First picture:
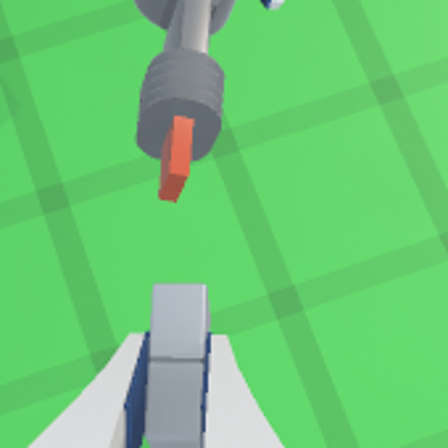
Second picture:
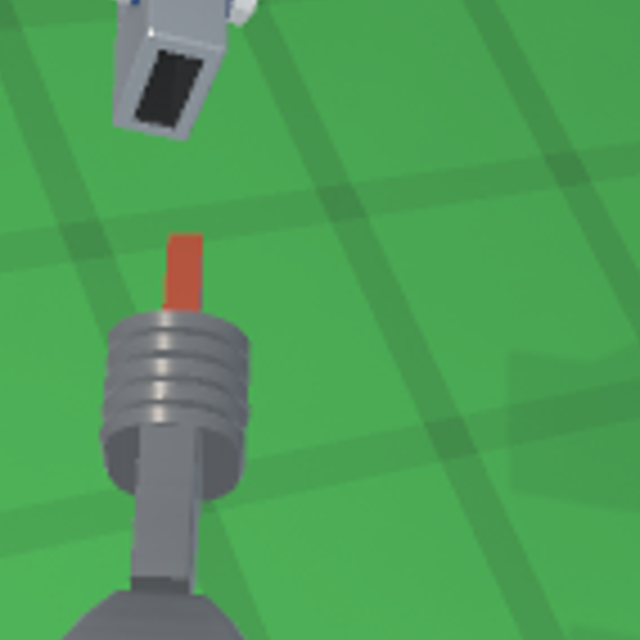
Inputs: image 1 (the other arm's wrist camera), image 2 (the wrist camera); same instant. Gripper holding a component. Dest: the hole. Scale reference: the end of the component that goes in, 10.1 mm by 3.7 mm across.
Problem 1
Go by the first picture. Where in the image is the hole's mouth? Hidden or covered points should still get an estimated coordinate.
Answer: x=182, y=299

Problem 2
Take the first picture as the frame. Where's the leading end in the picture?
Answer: x=173, y=188

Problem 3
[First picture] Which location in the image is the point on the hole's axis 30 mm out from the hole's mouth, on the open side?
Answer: x=189, y=151

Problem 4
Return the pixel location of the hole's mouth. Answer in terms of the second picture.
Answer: x=167, y=90

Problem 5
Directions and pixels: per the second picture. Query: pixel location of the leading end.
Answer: x=186, y=259

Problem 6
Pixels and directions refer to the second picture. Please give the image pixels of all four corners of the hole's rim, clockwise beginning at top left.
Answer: x=161, y=52, x=201, y=61, x=173, y=126, x=135, y=118

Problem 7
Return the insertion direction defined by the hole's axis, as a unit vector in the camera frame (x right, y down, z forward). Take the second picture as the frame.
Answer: [0.03, -0.94, 0.35]

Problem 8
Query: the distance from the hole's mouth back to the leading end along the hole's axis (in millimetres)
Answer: 22.1 mm

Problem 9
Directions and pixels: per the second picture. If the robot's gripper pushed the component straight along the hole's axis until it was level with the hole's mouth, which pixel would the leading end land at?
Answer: x=190, y=95

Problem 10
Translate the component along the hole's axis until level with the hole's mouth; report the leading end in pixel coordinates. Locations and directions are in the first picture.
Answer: x=167, y=298

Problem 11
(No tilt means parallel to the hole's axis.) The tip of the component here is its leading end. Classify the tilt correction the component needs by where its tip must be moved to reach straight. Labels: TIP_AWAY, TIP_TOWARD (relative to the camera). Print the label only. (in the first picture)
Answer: TIP_AWAY

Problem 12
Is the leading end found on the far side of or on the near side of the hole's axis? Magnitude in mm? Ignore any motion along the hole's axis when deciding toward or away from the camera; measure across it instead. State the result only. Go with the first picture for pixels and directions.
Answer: far side, 0.3 mm

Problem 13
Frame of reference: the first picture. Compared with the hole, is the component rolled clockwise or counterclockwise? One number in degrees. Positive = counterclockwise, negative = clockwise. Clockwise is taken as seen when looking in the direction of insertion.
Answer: 17

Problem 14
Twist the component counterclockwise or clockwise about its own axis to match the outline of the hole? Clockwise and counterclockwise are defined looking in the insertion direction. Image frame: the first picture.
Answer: clockwise

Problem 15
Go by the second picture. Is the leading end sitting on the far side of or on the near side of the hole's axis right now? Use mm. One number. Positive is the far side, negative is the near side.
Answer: 0.8
